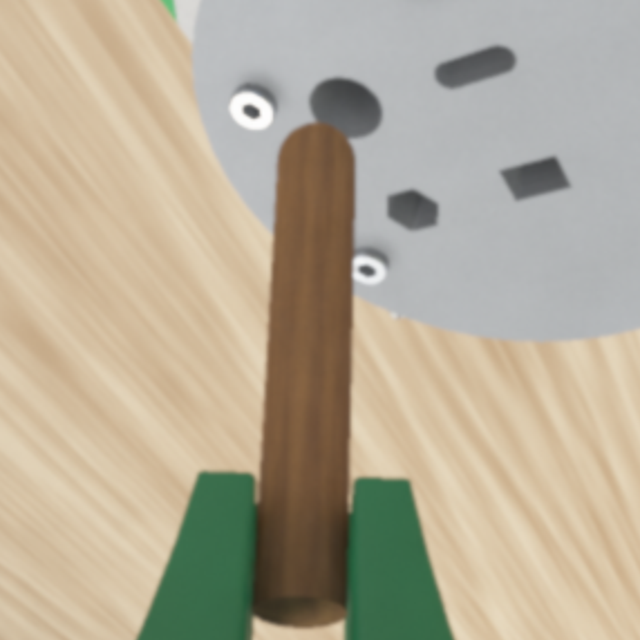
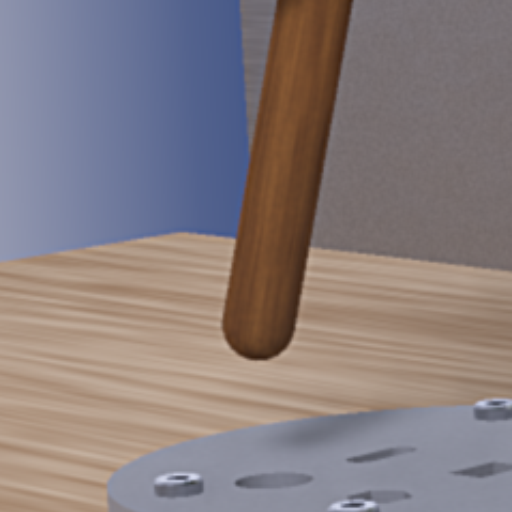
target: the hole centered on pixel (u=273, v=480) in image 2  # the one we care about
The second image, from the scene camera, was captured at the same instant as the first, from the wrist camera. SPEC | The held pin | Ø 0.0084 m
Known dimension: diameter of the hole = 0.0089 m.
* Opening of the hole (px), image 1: (345, 108)
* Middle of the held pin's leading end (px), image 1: (317, 133)
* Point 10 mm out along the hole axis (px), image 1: (325, 167)
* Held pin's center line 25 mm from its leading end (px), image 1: (310, 331)
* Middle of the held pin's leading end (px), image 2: (252, 359)
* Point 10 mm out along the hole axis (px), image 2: (268, 393)
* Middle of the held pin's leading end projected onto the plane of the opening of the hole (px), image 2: (259, 469)
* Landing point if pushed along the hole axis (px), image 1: (345, 56)
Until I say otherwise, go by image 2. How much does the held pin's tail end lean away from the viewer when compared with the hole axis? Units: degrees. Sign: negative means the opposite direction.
-4
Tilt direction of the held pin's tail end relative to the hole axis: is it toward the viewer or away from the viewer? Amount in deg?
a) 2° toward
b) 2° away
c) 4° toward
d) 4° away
c
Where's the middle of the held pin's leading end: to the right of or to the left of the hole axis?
Left
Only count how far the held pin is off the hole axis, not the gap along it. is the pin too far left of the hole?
yes
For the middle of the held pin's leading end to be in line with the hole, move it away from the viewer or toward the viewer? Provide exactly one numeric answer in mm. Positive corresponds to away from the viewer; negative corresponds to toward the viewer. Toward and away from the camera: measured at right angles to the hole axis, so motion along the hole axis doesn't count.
-7.3
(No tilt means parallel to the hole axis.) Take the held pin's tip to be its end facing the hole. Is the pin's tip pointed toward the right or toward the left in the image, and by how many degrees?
Toward the left, 13°
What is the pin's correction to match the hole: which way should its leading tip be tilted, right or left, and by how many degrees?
Right, 13 degrees
